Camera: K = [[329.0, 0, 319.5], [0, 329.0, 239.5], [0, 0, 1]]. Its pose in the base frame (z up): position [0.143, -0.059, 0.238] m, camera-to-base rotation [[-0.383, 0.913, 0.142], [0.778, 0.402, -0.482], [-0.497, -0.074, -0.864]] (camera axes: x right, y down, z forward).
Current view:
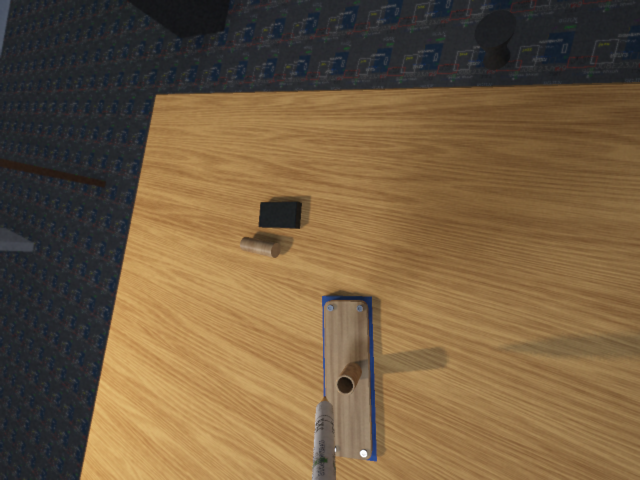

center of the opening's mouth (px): [345, 385]
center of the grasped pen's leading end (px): [324, 396]
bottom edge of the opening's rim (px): [345, 393]
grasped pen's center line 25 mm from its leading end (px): [324, 421]
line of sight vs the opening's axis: 21.7 degrees
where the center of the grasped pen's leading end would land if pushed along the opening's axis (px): [333, 384]
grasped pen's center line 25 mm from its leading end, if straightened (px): [312, 414]
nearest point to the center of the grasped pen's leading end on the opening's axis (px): [337, 397]
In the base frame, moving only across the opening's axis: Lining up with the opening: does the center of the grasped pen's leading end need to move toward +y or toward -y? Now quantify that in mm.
6.7 mm +y
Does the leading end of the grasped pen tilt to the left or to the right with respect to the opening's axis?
left
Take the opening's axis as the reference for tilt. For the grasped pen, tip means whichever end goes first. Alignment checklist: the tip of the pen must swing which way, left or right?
right
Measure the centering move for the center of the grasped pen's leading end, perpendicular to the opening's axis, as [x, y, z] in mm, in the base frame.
[-3.9, 6.7, -2.0]
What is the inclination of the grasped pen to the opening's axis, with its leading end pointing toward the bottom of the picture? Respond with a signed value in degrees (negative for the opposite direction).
-7.6
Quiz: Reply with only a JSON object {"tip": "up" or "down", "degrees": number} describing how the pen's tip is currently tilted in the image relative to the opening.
{"tip": "up", "degrees": 7.6}
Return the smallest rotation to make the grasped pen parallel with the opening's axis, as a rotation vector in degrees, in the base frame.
[16, 0, 2]
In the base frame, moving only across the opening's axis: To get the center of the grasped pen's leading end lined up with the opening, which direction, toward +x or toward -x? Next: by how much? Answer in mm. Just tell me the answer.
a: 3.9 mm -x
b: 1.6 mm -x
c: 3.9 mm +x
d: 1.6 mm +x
a
